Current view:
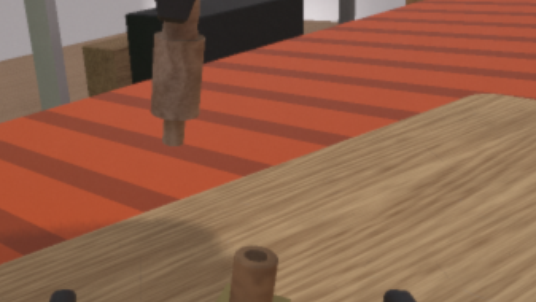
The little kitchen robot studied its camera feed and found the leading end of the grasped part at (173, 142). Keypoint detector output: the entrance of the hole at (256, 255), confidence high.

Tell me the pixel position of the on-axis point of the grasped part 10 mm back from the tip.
(176, 88)
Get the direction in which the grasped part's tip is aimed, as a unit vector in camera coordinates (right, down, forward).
[-0.04, 0.88, 0.48]
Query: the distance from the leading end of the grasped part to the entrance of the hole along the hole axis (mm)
19.3
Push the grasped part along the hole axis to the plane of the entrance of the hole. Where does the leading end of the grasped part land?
(168, 236)
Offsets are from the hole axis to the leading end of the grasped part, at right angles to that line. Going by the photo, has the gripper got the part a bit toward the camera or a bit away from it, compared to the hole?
A bit away from the camera, 4.3 mm.
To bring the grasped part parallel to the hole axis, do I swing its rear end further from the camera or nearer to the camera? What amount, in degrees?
1° nearer
